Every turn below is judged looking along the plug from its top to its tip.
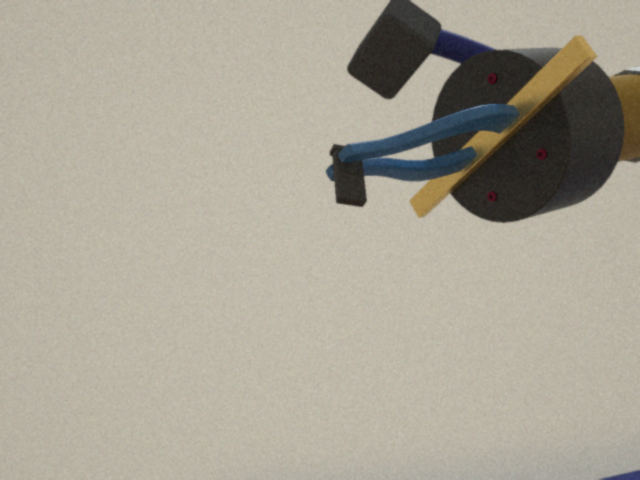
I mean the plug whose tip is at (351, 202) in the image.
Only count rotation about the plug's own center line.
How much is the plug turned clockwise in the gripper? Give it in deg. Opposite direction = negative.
+7
